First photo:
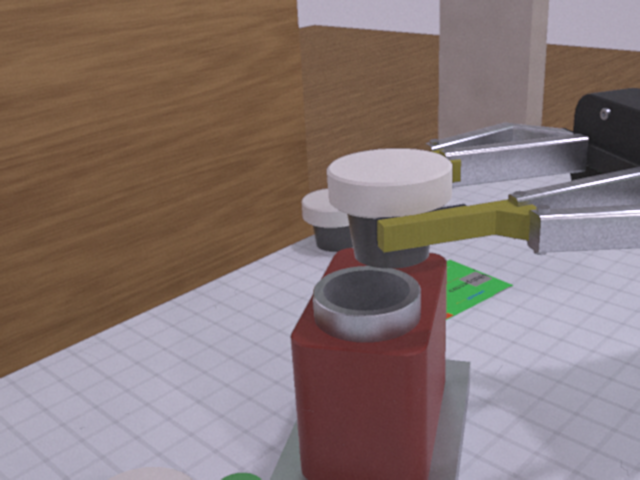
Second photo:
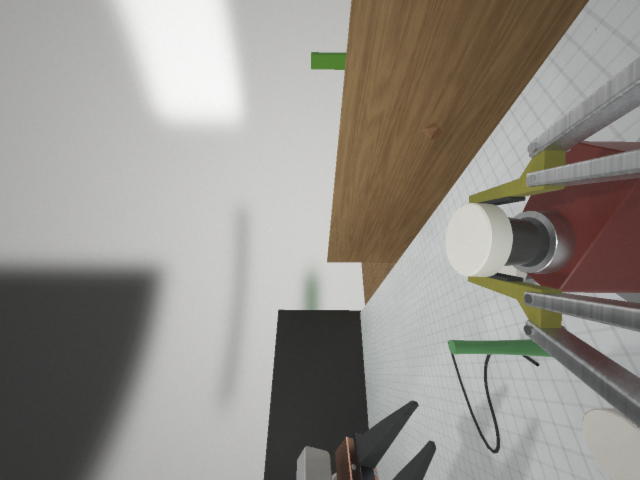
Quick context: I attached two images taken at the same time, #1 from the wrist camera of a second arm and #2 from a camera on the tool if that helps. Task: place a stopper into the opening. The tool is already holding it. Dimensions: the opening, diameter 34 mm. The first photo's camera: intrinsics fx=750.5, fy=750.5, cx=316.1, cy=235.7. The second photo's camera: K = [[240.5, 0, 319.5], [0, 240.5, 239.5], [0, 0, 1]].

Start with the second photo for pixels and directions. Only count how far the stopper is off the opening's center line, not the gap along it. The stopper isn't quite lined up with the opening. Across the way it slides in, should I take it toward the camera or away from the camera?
away

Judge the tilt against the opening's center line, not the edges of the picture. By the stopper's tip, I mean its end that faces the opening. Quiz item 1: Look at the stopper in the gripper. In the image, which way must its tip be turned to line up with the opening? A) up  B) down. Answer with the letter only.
A

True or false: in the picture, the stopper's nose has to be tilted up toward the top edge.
True
